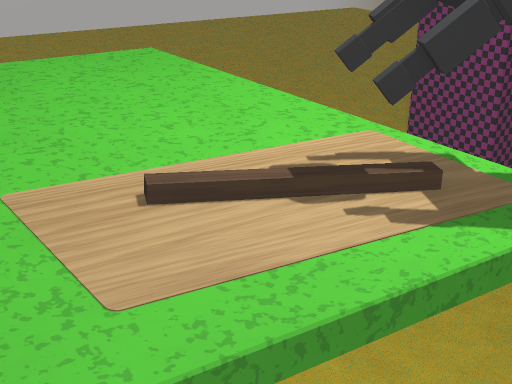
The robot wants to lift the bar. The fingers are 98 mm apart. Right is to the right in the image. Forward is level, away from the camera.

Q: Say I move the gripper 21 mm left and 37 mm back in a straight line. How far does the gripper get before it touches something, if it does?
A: All the way
